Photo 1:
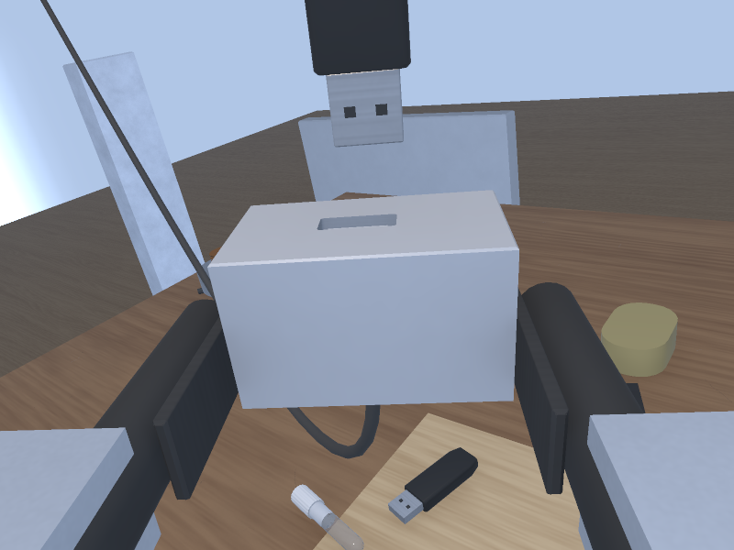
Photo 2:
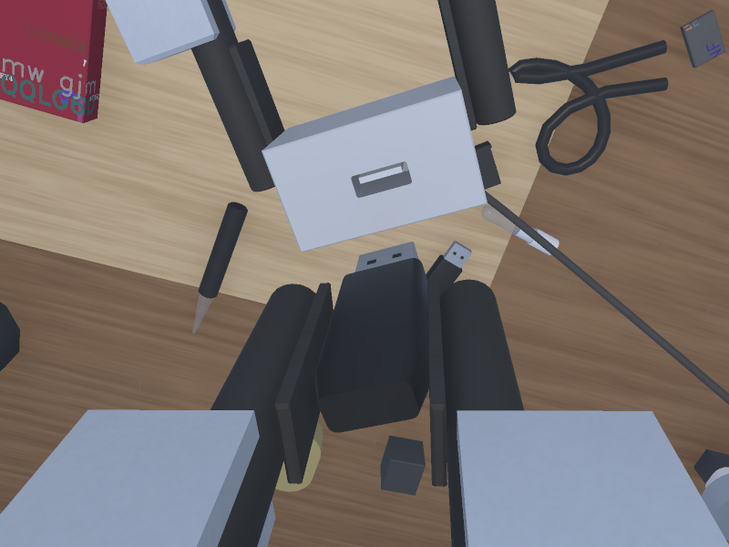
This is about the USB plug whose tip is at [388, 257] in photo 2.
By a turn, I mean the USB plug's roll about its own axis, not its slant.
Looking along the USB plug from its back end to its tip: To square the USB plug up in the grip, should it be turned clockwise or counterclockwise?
Clockwise

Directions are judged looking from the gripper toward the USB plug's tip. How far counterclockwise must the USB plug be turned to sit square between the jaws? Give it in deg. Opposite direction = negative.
-14

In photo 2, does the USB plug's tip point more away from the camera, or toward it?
Away

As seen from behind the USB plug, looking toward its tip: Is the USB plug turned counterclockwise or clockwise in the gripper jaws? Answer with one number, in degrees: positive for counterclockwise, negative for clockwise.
14
